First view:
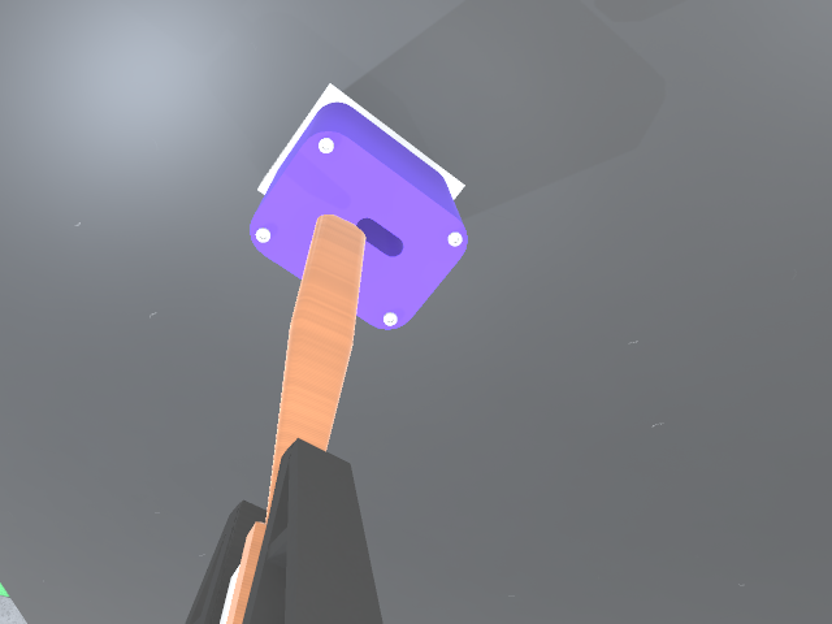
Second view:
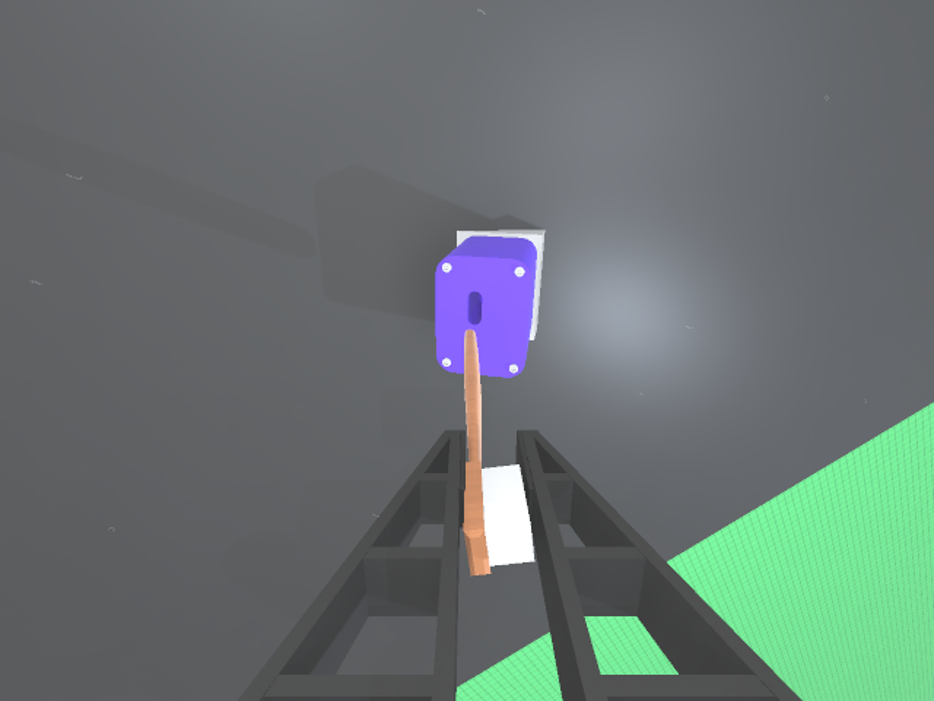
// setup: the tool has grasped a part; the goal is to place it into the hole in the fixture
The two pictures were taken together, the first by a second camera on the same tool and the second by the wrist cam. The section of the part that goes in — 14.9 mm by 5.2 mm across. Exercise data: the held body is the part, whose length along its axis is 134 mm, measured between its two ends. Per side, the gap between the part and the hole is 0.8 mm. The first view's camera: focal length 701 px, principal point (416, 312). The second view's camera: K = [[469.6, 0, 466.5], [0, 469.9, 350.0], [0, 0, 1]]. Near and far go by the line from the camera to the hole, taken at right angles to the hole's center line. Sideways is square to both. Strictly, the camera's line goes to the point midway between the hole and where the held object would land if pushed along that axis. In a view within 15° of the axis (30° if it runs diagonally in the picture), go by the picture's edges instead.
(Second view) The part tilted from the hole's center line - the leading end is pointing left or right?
Left
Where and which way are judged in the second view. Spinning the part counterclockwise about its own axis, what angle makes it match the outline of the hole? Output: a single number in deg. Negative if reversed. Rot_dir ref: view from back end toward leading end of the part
-9
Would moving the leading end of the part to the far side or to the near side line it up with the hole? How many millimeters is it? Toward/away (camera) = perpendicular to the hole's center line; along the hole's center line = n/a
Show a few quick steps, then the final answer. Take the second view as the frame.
The second view: leading end at (471, 342), hole at (474, 308)
The first view: leading end at (342, 223), hole at (379, 237)
Let g be the gap along the axis, d the offset away from the second view's camera, and s the offset to the right in the second view
s ≈ 5.8 mm
In the second view it looks 14.3 mm out along the axis: 0.33 g + 0.94 d - 0.04 s = 14.3
In the first view it looks -4.4 mm out along the axis: 0.31 g - 0.84 d + 0.43 s = -4.4
Solving: g = 10.1 mm, d = 11.9 mm
Answer: 11.9 mm to the near side
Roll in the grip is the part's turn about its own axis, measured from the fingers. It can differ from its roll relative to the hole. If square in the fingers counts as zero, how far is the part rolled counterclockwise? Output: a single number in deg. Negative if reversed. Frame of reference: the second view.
8
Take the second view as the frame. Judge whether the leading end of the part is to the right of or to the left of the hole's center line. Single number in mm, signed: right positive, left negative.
5.8
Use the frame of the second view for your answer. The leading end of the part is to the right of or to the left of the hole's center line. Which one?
Right
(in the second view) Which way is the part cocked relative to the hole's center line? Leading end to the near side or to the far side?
Far side
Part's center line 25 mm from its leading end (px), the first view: (334, 268)
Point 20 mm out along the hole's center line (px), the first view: (380, 260)
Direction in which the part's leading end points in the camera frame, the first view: [0.00, -0.57, 0.82]
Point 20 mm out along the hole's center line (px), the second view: (467, 321)
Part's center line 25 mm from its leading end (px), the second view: (471, 360)
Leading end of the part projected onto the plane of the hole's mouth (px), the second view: (474, 334)
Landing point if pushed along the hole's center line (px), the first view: (343, 214)
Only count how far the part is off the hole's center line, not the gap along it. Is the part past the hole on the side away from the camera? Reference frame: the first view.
No
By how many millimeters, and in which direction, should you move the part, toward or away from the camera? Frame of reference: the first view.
7.0 mm away from the camera
